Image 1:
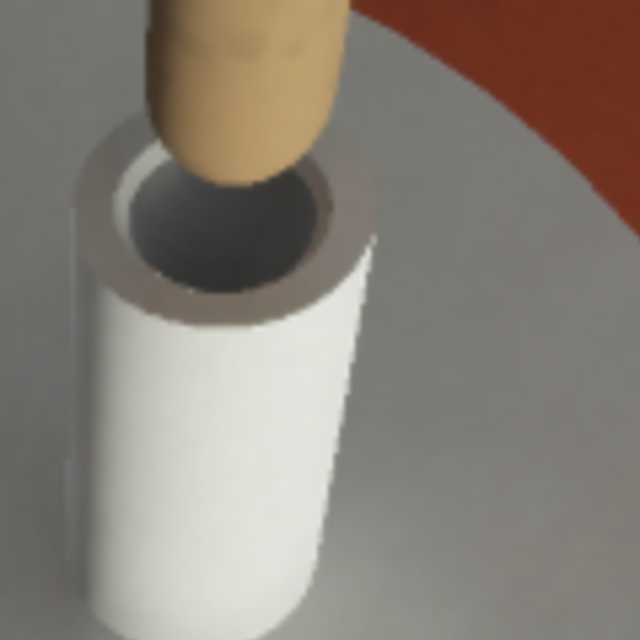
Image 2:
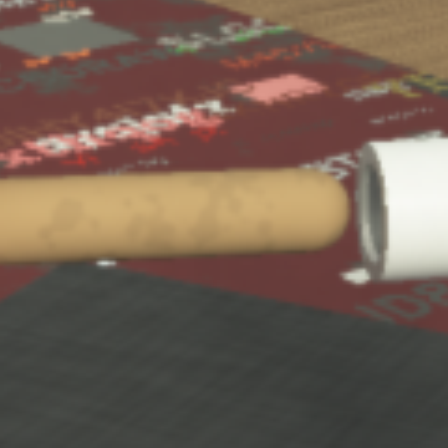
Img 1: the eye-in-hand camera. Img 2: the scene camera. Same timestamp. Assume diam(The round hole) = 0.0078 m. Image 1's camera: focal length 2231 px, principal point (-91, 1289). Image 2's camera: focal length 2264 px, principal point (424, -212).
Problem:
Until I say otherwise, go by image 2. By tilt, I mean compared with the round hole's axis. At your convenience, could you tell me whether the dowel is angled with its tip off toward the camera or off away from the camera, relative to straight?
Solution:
Toward

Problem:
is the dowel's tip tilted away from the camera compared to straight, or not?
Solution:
no

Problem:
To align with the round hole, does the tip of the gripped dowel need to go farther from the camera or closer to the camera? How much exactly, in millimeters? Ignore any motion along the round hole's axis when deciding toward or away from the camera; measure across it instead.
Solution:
0.5 mm closer
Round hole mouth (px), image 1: (223, 207)
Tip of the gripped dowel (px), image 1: (232, 156)
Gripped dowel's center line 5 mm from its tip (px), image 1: (243, 48)
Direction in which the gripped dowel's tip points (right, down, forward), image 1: [0.05, 0.36, 0.93]
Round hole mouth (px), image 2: (371, 212)
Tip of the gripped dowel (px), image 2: (348, 208)
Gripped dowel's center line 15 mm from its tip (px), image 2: (183, 215)
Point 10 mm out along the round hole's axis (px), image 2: (263, 218)
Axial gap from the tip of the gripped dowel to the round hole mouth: 2.0 mm
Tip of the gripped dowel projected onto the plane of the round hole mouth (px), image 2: (369, 207)
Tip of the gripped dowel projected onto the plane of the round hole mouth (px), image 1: (229, 194)
